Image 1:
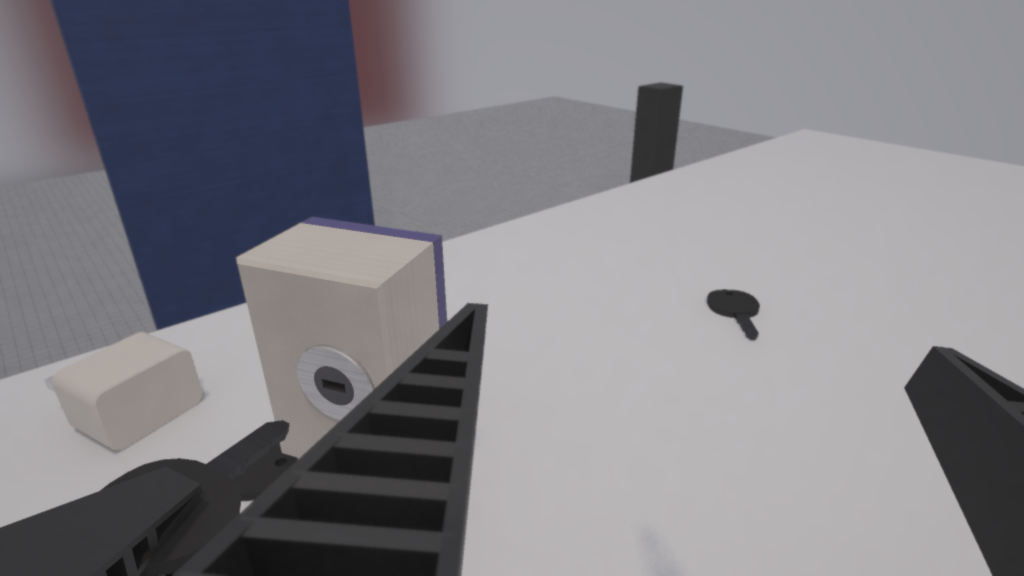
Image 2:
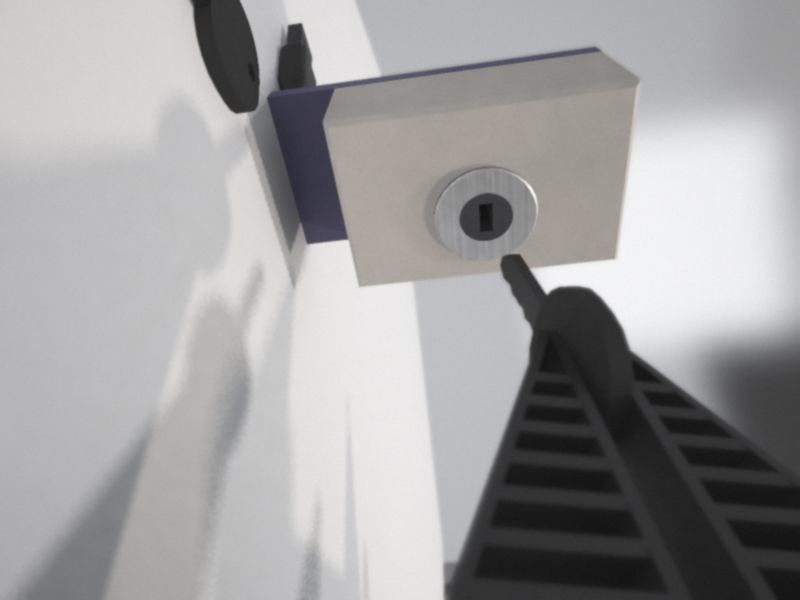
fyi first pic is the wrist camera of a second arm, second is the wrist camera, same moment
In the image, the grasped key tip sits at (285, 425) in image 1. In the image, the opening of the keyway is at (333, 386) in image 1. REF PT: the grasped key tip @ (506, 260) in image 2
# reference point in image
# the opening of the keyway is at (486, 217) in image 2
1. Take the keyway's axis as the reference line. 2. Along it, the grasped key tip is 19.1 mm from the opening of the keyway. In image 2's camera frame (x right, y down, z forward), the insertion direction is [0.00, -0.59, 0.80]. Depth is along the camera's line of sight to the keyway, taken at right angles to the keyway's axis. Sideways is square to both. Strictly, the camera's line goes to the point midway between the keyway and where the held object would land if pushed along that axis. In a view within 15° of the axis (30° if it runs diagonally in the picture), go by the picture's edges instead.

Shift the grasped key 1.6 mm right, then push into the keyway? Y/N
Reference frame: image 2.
No. That move goes the wrong way. Swing the grasped key's rear end 8 deg left, pivoting on its tip. Turn it 13 deg counterclockwise, as seen from its rear end. Move the grasped key 1.6 mm left. Then slide it straight in.
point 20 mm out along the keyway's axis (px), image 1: (284, 433)
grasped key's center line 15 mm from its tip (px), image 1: (238, 459)
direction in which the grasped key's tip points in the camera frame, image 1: [0.35, -0.29, 0.89]
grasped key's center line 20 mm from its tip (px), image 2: (541, 318)
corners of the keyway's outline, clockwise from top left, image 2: (478, 204), (492, 202), (493, 230), (480, 232)
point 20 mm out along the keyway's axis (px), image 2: (498, 263)
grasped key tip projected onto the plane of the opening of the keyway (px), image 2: (493, 217)
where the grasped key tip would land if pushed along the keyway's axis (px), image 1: (333, 381)

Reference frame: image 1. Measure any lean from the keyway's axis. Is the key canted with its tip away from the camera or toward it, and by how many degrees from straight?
Tip away from the camera, 6°

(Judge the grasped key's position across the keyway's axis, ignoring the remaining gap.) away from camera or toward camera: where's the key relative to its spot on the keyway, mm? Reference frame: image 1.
toward camera, 1.2 mm

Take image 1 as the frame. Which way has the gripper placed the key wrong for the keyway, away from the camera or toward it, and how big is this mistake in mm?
Toward the camera, 1.2 mm.
